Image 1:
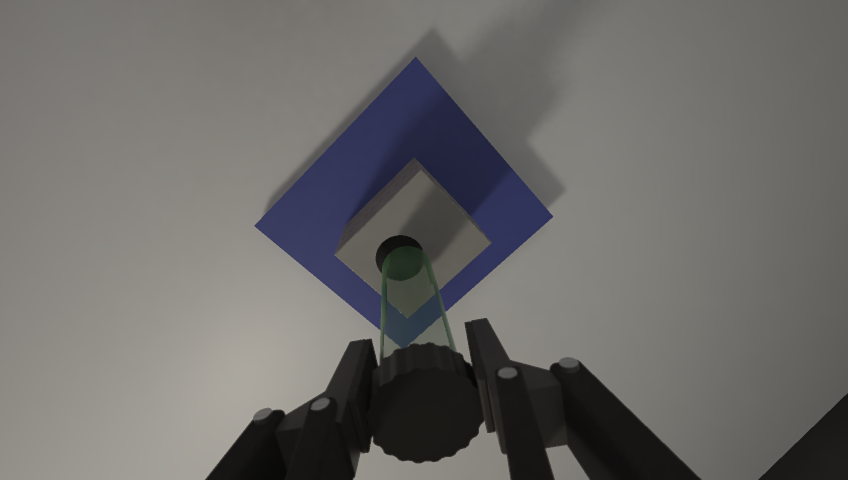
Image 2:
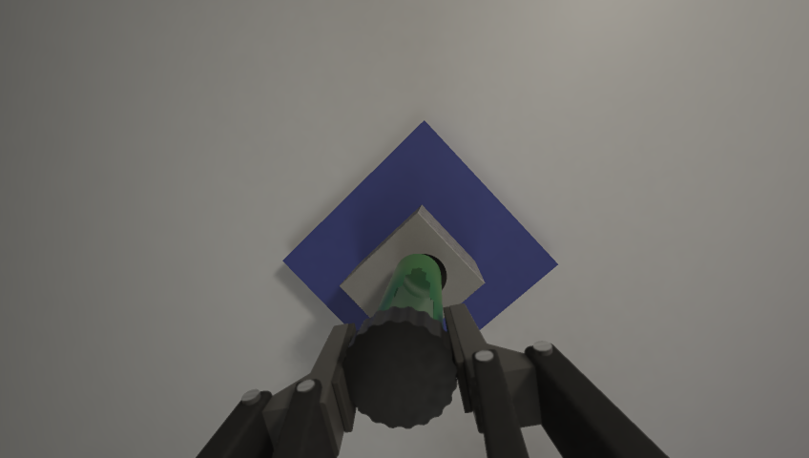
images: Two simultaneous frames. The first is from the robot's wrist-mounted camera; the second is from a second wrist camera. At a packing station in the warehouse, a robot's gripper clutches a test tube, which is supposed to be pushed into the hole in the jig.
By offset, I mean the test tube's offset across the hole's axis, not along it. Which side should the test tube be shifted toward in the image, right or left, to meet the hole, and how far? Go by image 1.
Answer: Left, 3.1 mm

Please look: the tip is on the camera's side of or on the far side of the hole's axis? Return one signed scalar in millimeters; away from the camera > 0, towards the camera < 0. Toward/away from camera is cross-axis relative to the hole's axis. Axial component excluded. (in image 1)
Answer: 2.9

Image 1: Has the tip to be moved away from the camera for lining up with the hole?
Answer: No

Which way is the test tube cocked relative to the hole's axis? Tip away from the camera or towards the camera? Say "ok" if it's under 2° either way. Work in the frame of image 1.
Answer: ok

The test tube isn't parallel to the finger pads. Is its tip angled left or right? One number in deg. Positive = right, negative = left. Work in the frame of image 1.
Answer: -4.1
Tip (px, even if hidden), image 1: x=407, y=268
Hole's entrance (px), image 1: x=400, y=258
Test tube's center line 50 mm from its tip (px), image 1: x=412, y=314
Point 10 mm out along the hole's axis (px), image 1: x=400, y=265
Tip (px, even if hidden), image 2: x=417, y=276
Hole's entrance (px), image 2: x=423, y=276
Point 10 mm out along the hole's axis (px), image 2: x=423, y=280
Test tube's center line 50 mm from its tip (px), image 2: x=411, y=306
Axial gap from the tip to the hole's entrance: 9.1 mm
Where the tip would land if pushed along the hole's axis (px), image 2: x=418, y=271
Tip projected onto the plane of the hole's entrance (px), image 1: x=406, y=262
